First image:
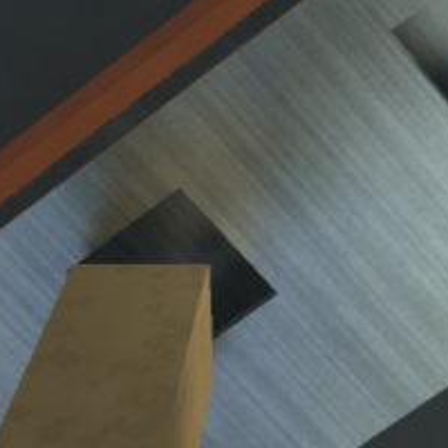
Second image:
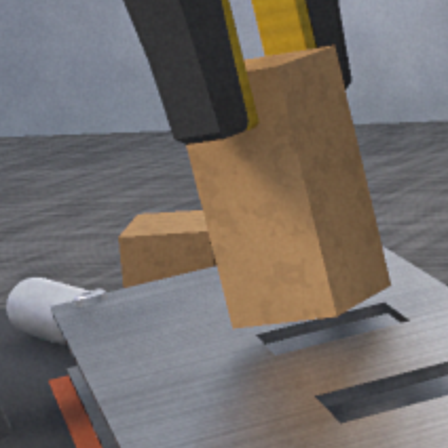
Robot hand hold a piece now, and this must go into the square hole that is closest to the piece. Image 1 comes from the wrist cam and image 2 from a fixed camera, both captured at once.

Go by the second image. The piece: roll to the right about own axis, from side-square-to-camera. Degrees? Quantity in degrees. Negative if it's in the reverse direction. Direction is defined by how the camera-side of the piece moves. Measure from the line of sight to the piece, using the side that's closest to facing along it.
-31
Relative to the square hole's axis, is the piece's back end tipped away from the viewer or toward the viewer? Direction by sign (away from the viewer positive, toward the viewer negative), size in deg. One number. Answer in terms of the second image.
0
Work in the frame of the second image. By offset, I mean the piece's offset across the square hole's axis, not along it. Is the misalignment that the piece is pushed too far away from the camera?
Yes
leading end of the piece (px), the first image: (144, 323)
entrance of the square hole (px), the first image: (172, 283)
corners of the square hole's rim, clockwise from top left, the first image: (65, 272), (179, 187), (278, 293), (165, 374)
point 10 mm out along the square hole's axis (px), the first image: (155, 336)
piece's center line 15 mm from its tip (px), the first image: (115, 412)
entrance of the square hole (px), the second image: (331, 327)
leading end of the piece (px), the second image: (313, 307)
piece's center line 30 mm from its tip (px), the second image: (256, 74)
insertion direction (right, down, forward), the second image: [0.18, 0.95, 0.23]
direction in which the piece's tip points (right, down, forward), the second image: [0.18, 0.95, 0.24]
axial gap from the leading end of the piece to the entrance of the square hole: 2.3 mm
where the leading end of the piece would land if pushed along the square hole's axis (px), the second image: (317, 324)
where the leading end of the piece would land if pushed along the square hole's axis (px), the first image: (148, 311)
